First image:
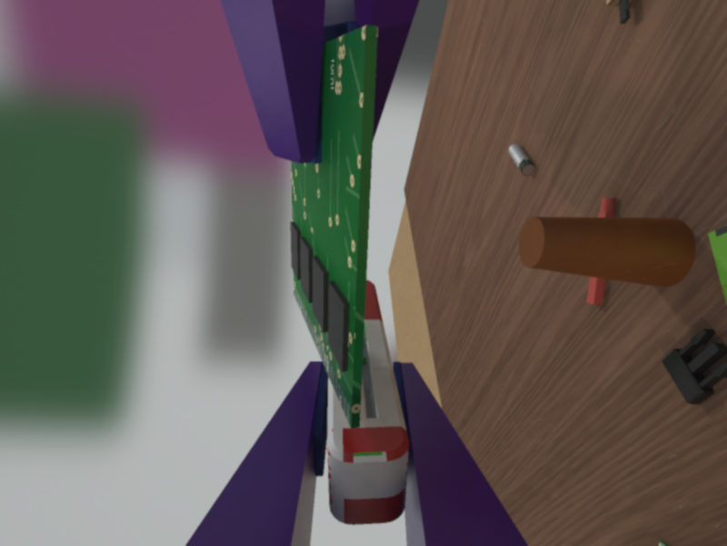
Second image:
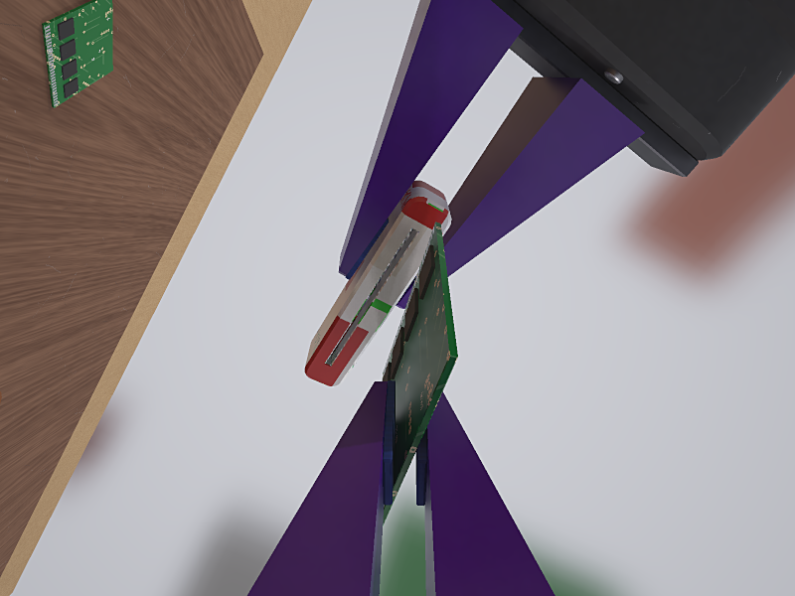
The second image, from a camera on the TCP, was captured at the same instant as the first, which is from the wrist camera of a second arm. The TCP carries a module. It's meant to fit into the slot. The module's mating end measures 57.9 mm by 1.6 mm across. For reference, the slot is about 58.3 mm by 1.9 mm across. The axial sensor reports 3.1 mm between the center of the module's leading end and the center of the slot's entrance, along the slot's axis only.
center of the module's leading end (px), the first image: (318, 345)
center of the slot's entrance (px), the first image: (362, 338)
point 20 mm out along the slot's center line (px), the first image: (362, 264)
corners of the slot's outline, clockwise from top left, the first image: (353, 290), (359, 290), (376, 414), (366, 415)
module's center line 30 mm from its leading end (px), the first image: (318, 218)
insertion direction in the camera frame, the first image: [-0.01, 0.92, 0.38]
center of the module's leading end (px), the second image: (409, 304)
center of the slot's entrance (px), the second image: (367, 303)
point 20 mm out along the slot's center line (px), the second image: (365, 340)
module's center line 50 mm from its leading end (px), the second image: (407, 421)
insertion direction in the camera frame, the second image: [-0.01, -0.52, 0.85]
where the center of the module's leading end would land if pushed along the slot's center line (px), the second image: (408, 299)
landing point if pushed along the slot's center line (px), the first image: (319, 356)
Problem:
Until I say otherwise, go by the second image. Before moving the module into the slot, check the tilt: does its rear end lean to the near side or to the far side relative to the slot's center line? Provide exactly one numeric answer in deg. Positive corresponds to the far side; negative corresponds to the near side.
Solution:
0
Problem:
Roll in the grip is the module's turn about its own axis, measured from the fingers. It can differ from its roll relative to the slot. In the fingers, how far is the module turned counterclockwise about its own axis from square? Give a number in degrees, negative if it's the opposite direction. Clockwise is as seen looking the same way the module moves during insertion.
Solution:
-16
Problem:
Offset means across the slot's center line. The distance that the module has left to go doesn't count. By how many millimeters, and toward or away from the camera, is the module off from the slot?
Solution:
2 mm toward the camera.
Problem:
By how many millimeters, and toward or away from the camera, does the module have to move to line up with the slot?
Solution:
2 mm away from the camera.
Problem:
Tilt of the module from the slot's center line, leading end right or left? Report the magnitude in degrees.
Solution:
right, 2 degrees
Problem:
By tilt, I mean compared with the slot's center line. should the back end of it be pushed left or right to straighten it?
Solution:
right
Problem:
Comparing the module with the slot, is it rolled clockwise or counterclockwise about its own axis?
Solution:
counterclockwise
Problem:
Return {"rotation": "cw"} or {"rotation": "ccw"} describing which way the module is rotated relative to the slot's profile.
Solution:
{"rotation": "ccw"}
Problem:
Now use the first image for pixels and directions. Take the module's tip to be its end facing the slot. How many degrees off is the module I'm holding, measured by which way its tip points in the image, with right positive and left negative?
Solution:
-2°
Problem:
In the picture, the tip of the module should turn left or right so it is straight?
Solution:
right
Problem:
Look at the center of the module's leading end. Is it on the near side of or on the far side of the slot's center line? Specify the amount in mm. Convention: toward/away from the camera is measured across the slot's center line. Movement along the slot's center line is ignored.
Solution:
near side, 8 mm
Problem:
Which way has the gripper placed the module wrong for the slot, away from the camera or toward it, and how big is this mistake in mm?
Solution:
Toward the camera, 8 mm.
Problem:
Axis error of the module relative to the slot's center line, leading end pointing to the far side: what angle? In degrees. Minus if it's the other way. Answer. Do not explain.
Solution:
-1
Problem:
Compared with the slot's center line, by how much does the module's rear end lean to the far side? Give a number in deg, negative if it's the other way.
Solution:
1
